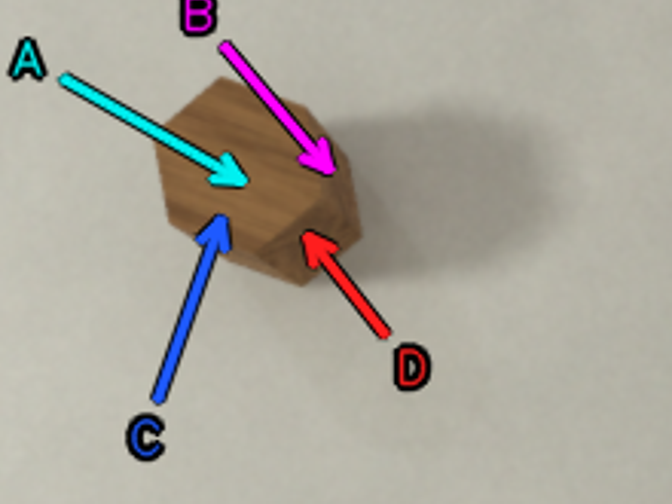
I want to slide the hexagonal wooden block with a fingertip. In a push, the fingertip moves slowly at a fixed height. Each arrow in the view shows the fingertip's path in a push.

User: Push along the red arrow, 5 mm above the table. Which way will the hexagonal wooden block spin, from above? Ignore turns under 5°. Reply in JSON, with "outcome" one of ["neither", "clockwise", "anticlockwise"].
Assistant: {"outcome": "neither"}
